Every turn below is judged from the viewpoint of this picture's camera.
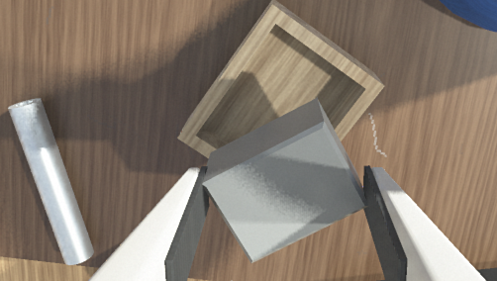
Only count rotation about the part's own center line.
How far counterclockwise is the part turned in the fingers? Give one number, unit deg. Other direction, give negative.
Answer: 28
